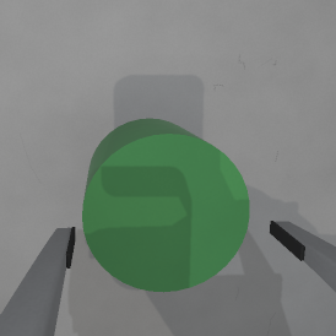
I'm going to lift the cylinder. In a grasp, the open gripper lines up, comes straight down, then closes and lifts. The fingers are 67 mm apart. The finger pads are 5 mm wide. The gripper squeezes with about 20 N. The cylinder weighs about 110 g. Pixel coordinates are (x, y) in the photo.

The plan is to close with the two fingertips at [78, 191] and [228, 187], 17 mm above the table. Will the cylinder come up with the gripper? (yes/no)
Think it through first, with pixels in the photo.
Way in: clear.
The fingers overlap it by 28 mm from their tips.
Width at the pads: 59 mm
Once gripped, the pads press on it head-on.
Weight: about 110 g
Center of mass: [155, 194], 1 mm horizontally from the middle of where it's gripped
The pads can hold that.
Answer: yes
